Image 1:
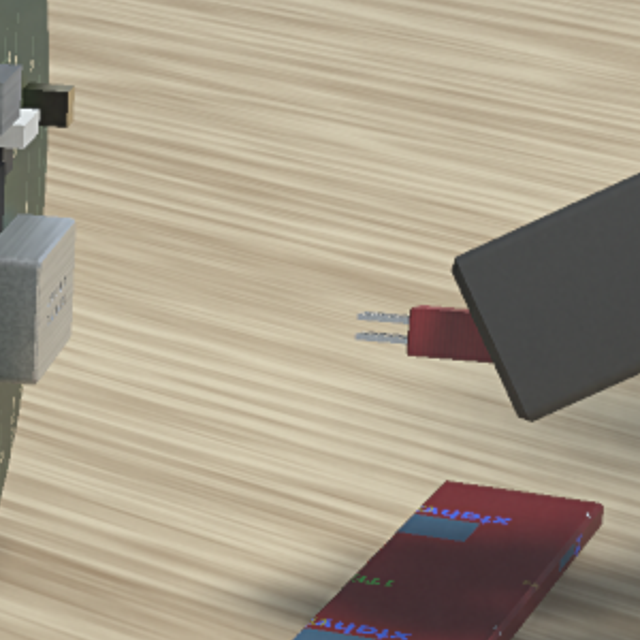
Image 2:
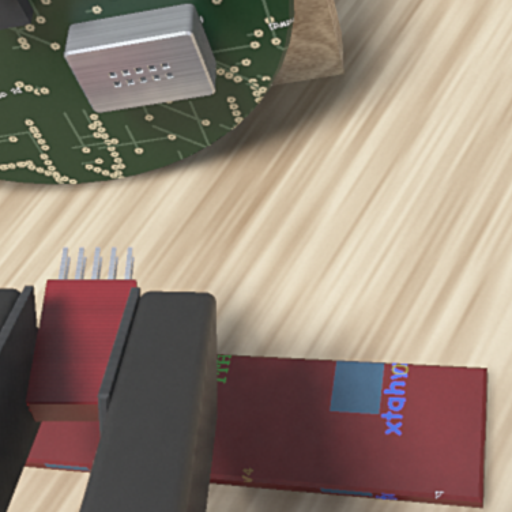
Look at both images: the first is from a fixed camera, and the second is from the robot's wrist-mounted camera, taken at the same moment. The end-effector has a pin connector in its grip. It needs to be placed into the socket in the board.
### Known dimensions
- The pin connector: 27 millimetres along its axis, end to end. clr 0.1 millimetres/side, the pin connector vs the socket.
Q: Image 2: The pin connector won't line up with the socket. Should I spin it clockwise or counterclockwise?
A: Spin it 13° counterclockwise.

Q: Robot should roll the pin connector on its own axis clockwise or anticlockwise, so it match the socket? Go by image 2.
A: anticlockwise

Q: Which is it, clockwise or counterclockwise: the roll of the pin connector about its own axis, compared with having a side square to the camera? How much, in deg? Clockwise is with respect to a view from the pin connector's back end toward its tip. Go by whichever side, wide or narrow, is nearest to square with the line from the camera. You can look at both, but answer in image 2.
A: Counterclockwise, 12°

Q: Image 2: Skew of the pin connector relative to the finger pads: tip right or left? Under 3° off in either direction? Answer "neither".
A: neither

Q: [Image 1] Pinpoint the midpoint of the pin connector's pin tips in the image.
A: (360, 325)

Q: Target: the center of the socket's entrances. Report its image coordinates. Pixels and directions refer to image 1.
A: (56, 300)

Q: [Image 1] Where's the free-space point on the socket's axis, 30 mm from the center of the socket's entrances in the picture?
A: (286, 320)

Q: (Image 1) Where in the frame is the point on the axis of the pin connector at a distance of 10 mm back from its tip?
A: (439, 332)

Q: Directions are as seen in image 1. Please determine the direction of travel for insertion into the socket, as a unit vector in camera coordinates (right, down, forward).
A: [-0.98, -0.08, 0.16]

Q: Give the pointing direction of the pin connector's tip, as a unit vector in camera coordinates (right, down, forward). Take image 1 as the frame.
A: [-0.98, -0.08, 0.16]

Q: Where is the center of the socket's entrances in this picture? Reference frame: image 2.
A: (140, 75)

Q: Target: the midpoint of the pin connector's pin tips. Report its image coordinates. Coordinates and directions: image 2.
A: (99, 253)

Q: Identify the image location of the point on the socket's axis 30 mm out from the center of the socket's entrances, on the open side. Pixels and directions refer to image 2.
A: (125, 205)

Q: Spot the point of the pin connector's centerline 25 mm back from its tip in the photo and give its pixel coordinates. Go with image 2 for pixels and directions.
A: (80, 399)

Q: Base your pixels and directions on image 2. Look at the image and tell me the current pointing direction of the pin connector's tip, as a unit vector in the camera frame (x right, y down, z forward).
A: [0.00, -0.77, 0.63]

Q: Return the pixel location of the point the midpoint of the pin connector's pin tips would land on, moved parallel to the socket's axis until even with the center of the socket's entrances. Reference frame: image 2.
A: (122, 74)

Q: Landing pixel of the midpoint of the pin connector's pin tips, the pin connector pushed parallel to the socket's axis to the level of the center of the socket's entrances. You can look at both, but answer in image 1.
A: (52, 298)
